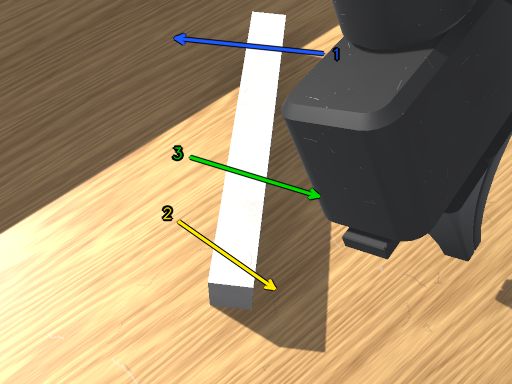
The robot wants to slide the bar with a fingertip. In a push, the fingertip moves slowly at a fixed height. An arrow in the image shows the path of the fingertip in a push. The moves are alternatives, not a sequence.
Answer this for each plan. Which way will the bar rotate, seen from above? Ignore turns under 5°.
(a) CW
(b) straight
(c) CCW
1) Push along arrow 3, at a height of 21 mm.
c
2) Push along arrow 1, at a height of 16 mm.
c
